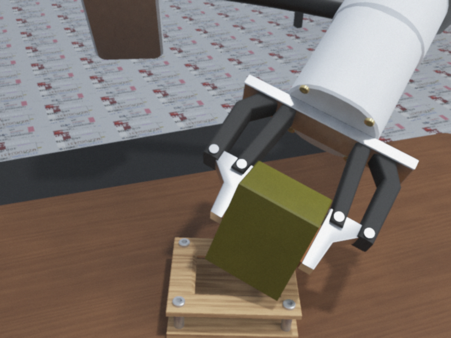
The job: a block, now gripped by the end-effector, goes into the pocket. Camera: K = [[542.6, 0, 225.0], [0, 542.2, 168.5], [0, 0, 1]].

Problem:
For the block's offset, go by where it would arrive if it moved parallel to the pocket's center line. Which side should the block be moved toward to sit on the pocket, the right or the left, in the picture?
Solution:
left
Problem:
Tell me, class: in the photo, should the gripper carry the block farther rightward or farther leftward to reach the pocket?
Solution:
It should carry it farther leftward.
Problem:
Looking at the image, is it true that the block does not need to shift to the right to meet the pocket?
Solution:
Yes
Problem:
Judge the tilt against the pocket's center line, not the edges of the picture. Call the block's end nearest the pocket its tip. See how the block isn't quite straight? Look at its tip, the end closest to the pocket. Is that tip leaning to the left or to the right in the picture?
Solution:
Left
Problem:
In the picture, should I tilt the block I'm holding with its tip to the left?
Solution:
No
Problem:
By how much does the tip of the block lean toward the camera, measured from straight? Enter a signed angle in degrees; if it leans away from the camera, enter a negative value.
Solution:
3°
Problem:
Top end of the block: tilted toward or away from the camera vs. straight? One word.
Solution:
away
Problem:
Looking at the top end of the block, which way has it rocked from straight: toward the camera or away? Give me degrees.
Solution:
Away from the camera, 3°
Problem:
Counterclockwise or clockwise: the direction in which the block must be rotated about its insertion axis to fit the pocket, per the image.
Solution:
counterclockwise
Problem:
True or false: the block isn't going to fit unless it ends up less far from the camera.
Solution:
False
